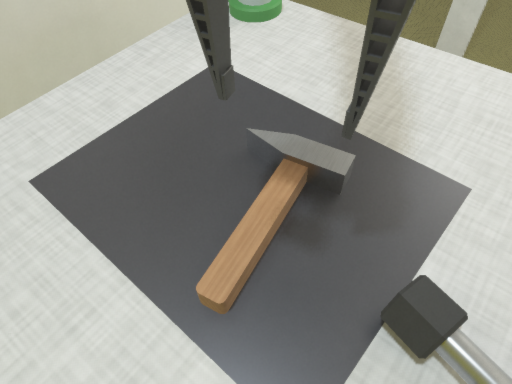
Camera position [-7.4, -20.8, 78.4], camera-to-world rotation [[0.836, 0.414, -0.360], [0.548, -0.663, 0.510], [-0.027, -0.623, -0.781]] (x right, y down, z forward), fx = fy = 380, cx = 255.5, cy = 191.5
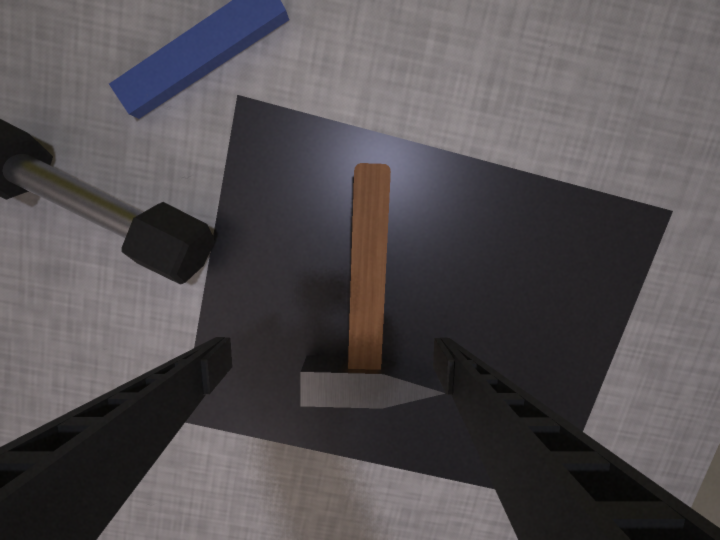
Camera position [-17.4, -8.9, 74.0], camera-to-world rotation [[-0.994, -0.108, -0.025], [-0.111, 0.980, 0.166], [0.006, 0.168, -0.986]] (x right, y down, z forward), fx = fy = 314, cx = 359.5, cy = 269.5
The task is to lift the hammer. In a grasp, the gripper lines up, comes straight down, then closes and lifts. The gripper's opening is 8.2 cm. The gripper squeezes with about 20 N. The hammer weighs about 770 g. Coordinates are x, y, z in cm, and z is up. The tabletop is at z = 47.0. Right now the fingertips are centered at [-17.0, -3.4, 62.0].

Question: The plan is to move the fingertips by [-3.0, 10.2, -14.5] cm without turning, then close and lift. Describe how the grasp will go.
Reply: A finger hits the hammer on the way in.
